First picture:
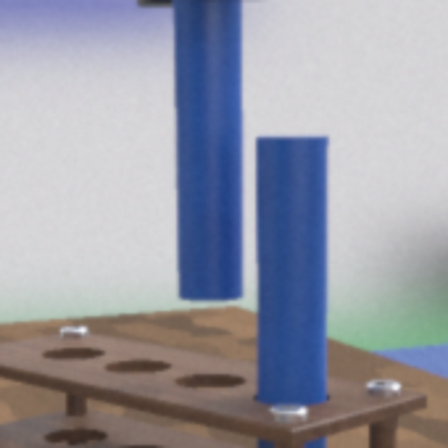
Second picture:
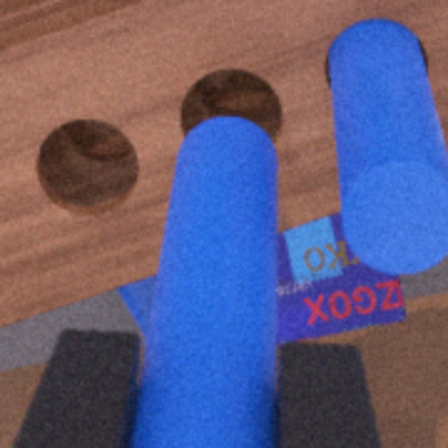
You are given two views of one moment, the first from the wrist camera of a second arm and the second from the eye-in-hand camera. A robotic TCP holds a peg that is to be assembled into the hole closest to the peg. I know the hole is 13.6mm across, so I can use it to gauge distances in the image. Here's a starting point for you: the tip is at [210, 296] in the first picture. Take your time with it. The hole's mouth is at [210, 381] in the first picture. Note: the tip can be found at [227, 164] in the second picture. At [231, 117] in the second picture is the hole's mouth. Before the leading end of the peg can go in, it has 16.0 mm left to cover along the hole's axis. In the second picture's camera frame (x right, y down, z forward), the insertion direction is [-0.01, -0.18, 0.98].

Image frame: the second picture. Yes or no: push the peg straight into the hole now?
Yes. It's lined up and straight, so push it straight in.
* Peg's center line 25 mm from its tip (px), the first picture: [209, 160]
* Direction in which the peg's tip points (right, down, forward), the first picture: [0.01, 0.98, 0.20]
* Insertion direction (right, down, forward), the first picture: [0.01, 0.98, 0.20]
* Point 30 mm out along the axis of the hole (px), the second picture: [222, 216]
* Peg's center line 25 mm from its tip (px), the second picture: [219, 259]
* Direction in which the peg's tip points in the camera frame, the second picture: [-0.01, -0.18, 0.98]
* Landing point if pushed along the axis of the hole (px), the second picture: [231, 116]
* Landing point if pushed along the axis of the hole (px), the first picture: [211, 381]
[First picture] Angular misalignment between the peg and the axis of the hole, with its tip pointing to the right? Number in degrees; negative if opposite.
0
